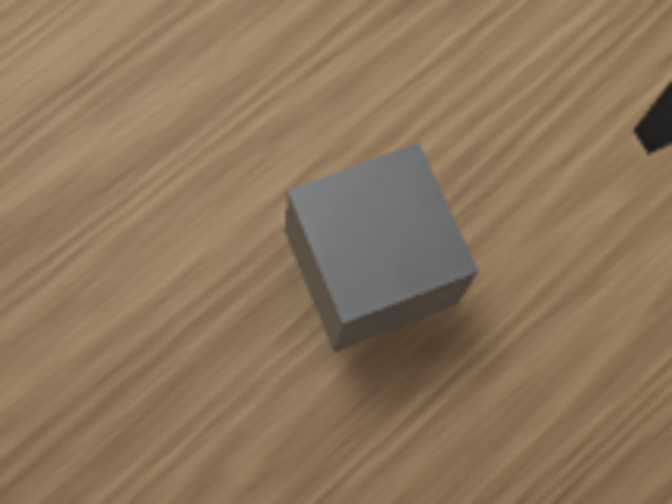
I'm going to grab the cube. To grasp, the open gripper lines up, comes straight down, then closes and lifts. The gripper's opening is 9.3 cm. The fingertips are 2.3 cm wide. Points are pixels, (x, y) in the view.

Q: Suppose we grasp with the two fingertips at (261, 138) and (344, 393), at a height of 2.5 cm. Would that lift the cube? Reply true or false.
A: true
